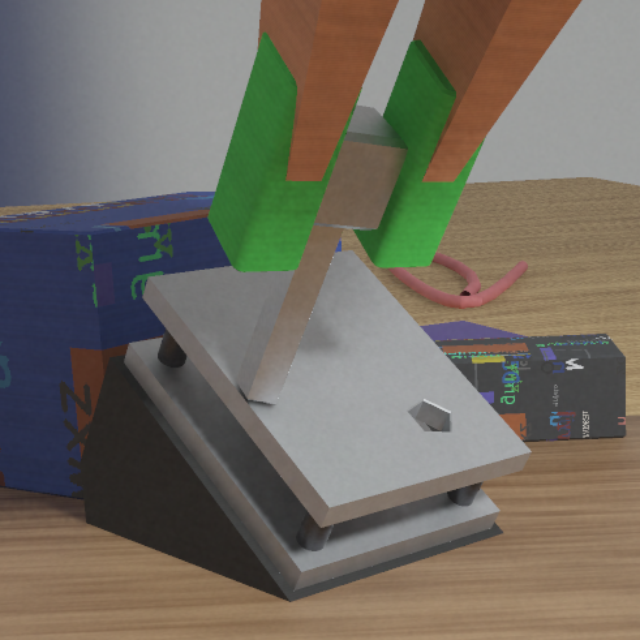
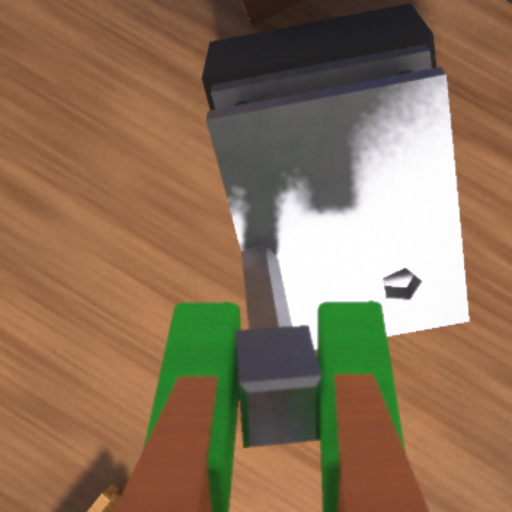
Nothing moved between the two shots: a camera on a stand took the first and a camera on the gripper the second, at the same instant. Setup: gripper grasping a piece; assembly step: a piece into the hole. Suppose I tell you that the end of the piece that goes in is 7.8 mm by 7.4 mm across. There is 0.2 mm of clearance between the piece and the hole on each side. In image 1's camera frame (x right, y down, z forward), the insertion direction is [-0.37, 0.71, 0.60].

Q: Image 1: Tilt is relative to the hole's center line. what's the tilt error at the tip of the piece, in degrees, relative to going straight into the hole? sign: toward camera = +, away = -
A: +7°

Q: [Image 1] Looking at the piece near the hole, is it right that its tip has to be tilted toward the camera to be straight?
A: No

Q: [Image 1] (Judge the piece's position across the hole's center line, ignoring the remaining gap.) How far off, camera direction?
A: 12.6 mm too close to the camera.

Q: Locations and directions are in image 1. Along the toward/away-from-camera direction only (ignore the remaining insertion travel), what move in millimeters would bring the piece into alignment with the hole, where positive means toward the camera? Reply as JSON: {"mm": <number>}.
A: {"mm": -12.6}

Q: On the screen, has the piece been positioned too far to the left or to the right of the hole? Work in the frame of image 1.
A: It has been positioned too far to the left.

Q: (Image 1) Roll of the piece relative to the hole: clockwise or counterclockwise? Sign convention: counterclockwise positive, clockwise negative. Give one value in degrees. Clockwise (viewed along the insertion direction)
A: -10

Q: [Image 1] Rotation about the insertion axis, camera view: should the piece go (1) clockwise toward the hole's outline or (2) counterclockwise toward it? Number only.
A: 2
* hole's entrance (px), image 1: [431, 416]
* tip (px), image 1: [259, 391]
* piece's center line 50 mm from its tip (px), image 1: [361, 119]
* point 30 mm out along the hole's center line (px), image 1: [495, 281]
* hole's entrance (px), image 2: [401, 285]
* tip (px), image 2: [258, 259]
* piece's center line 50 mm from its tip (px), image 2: [282, 416]
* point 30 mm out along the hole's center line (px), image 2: [429, 381]
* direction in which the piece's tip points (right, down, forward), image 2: [-0.15, -0.40, 0.91]
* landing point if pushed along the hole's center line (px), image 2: [258, 258]
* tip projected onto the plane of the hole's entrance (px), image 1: [258, 394]

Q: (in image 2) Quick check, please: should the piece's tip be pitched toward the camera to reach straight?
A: Yes

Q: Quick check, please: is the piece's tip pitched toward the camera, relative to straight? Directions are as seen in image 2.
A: No
